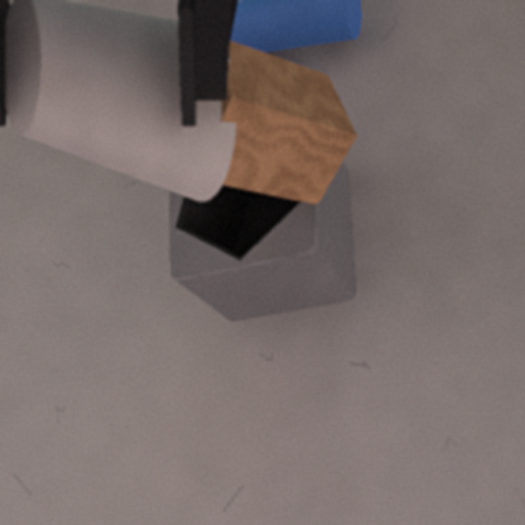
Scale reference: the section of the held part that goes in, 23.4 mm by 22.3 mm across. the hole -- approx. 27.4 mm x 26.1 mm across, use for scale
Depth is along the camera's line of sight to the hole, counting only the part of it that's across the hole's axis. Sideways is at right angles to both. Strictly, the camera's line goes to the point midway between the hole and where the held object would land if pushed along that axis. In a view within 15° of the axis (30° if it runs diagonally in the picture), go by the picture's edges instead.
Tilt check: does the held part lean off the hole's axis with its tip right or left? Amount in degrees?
28 degrees right
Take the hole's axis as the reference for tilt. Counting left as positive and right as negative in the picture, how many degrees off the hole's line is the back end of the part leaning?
28°
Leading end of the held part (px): (311, 143)
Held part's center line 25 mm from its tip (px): (207, 115)
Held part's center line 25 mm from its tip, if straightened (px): (262, 68)
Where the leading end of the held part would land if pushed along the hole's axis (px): (324, 164)
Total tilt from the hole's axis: 29 degrees
